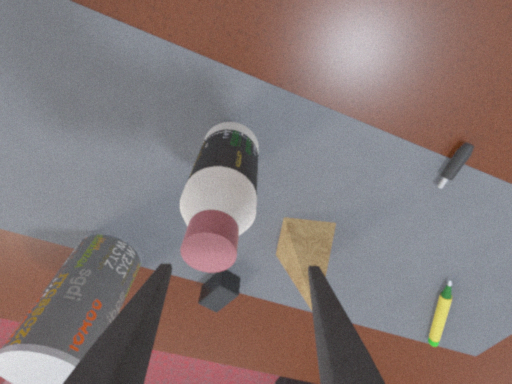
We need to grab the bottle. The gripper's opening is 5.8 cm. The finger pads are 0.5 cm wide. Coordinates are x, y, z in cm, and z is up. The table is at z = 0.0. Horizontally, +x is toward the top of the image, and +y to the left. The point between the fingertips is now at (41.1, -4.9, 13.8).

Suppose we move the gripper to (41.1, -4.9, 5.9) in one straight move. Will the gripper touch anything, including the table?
Yes
